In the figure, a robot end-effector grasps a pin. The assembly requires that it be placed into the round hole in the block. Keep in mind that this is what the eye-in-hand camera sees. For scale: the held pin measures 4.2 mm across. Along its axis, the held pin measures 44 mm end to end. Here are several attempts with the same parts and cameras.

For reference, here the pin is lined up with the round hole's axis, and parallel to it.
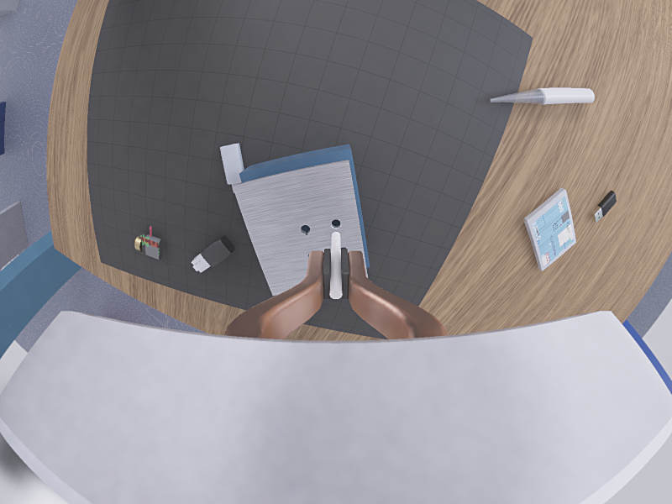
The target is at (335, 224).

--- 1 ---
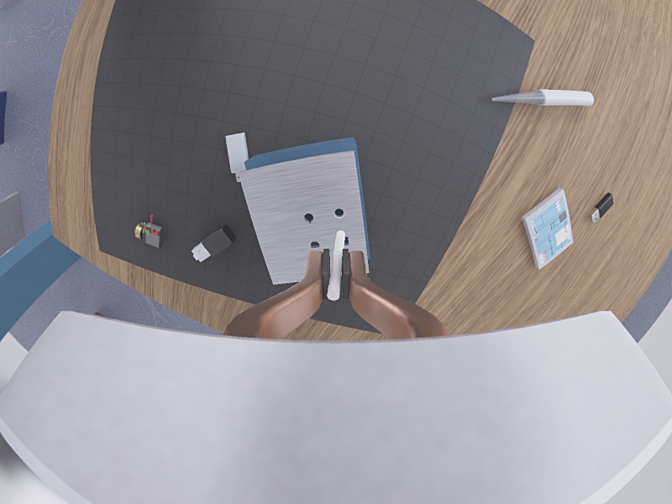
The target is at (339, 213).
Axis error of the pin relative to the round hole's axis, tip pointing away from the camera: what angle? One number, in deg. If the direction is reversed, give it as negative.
-1.5
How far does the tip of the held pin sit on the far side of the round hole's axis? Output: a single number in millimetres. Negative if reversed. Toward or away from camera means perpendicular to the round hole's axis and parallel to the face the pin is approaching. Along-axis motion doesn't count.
4
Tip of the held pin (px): (340, 234)

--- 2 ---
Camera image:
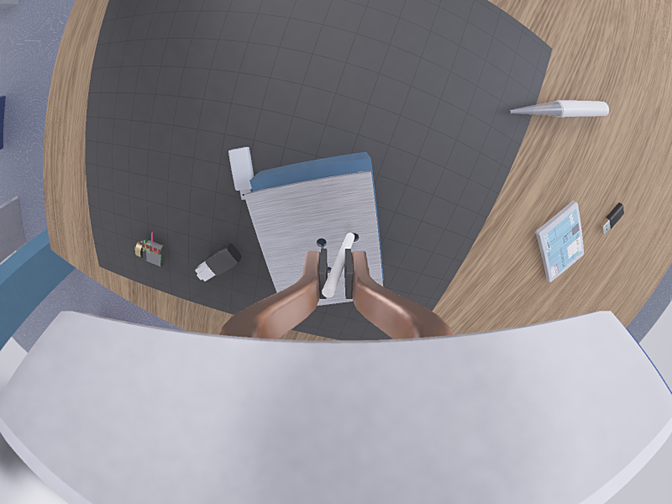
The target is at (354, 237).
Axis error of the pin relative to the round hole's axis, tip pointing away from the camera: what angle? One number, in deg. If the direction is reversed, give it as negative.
2.6
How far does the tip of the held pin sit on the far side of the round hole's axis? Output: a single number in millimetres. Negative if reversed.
-3
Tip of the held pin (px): (350, 236)

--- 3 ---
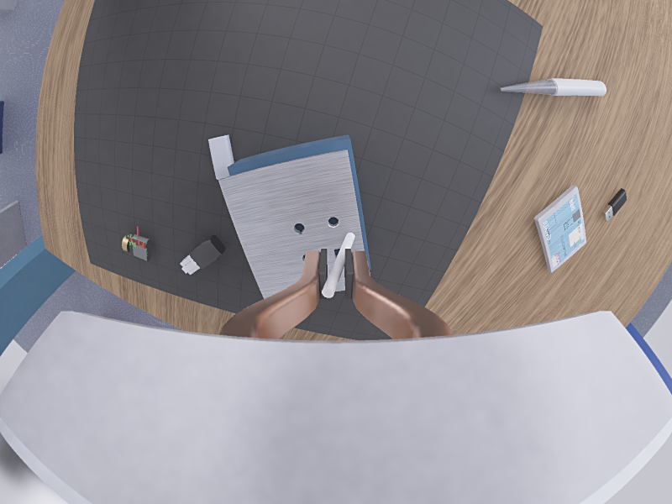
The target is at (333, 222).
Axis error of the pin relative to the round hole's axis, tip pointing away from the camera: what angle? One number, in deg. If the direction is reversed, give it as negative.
1.3
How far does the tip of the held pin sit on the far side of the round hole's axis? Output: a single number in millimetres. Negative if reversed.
8
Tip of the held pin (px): (350, 236)

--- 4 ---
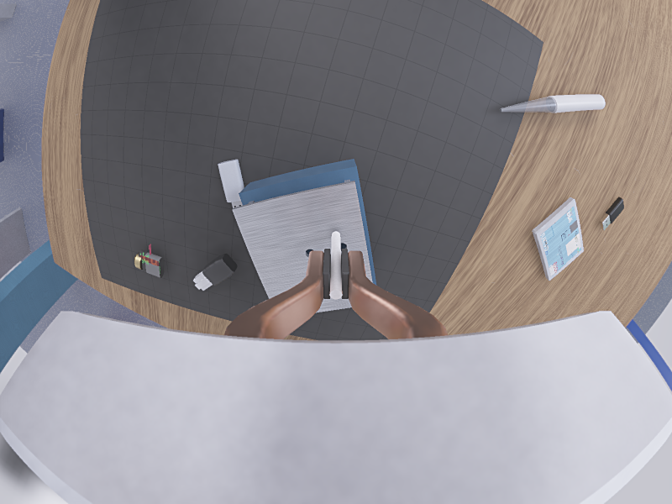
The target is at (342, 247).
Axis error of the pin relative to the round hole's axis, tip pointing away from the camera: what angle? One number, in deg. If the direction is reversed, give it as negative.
0.0
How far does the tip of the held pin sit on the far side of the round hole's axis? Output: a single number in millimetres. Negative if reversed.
-8
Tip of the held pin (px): (335, 235)

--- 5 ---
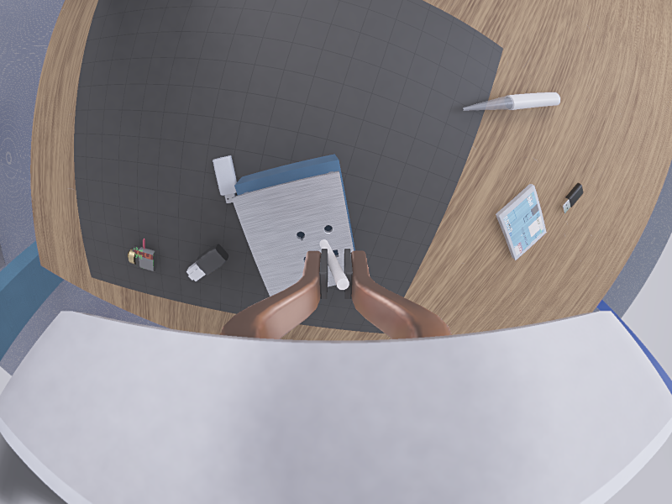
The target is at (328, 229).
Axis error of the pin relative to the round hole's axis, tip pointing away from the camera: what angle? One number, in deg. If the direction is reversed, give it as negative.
9.6
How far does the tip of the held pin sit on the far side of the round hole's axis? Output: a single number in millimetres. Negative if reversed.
-5
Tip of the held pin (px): (323, 243)

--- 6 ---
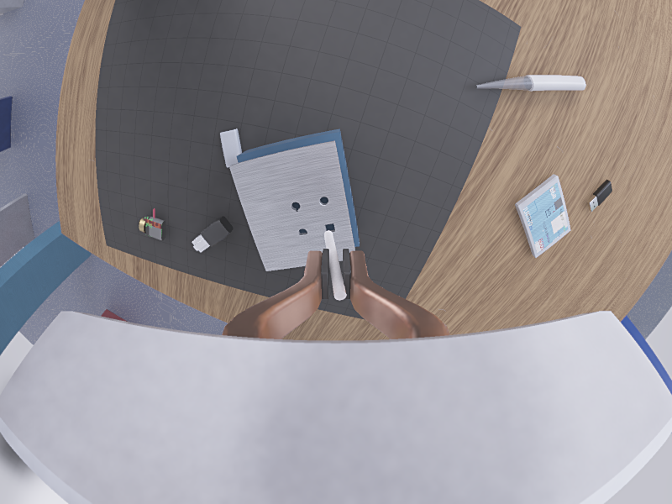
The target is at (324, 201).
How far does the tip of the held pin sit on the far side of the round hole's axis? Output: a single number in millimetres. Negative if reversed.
6
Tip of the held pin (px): (328, 234)

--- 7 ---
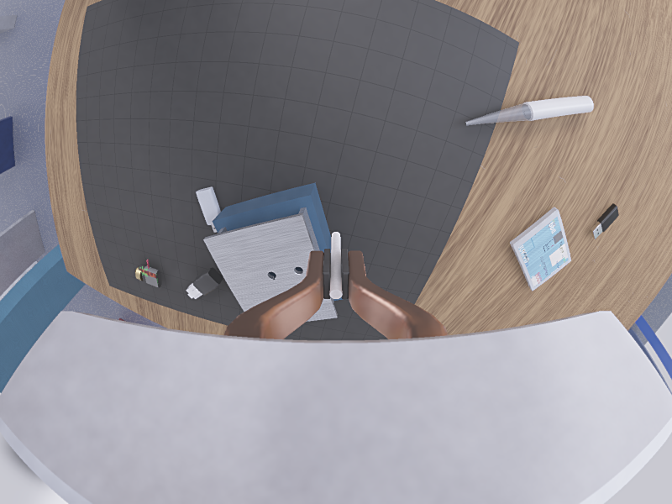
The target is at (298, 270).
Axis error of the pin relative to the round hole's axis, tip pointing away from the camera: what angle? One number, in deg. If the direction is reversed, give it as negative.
3.0
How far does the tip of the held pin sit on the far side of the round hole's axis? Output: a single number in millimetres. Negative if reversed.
-29
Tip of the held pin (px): (335, 235)
